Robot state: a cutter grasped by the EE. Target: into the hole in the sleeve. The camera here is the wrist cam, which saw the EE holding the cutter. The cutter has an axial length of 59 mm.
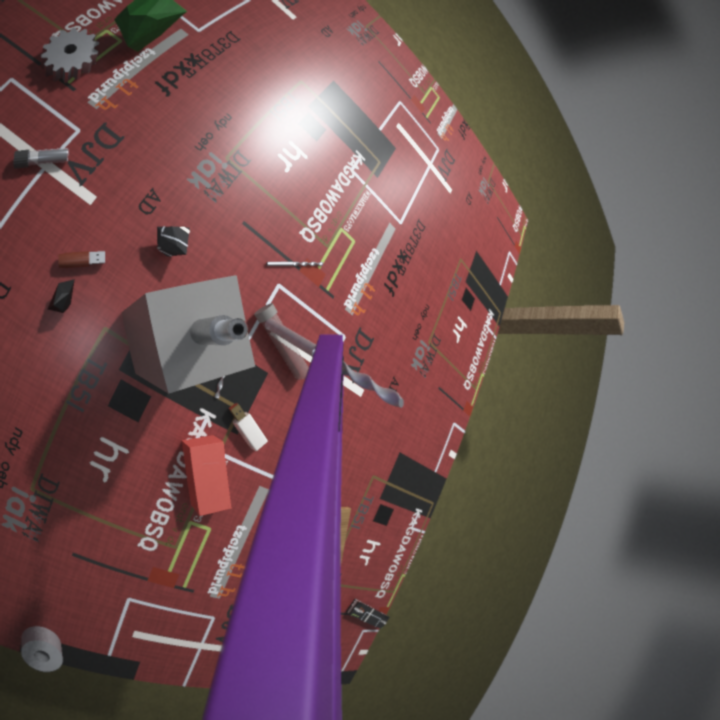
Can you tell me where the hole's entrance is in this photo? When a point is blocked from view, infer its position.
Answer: (238, 329)
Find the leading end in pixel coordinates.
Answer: (268, 323)
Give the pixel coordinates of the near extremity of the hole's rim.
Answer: (232, 329)
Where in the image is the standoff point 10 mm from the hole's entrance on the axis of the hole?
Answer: (249, 328)
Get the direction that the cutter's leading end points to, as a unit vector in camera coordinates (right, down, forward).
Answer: [-0.71, -0.40, 0.58]
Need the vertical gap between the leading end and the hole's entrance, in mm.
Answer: 11.9 mm
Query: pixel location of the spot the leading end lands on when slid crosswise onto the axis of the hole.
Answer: (251, 328)
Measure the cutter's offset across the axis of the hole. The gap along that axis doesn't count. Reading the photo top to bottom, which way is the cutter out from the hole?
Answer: Toward the top
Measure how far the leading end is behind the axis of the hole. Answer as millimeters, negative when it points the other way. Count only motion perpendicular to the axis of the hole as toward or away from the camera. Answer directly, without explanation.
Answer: 6.6
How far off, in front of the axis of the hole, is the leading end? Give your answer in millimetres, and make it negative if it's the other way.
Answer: -6.6
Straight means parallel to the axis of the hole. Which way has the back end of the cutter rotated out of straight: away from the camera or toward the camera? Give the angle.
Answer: Away from the camera, 7.7°
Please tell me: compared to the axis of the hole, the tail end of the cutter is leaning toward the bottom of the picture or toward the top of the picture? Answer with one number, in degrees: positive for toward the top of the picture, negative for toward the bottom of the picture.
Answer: -22.0
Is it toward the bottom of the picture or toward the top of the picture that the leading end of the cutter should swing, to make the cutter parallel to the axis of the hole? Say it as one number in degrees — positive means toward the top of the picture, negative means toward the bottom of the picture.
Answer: -22.0
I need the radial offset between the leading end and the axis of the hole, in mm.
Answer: 6.7 mm
